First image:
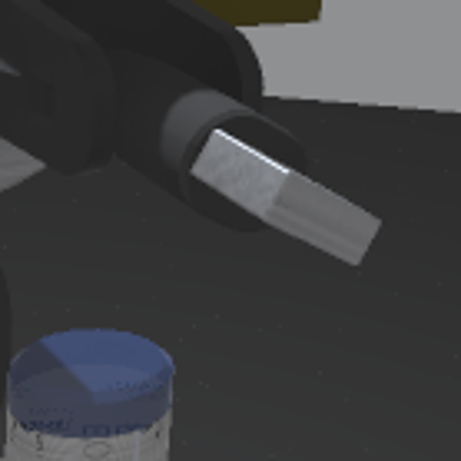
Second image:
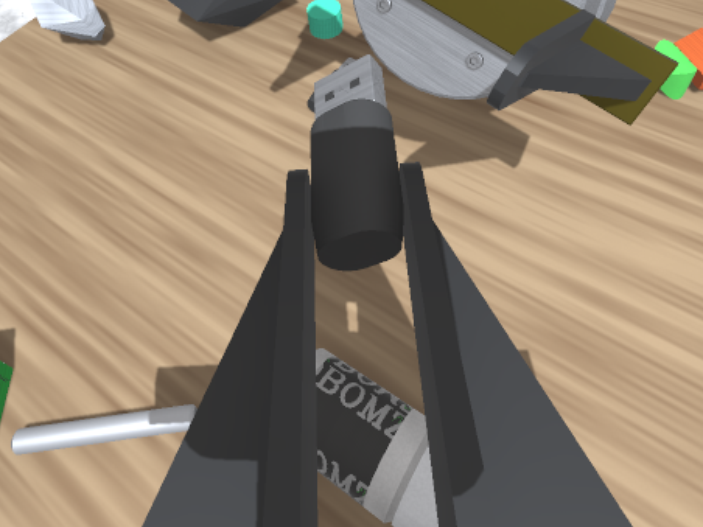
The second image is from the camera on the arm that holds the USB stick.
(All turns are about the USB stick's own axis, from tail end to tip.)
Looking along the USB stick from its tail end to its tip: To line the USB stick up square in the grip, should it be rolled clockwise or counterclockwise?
Clockwise

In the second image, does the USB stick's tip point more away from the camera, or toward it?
Away
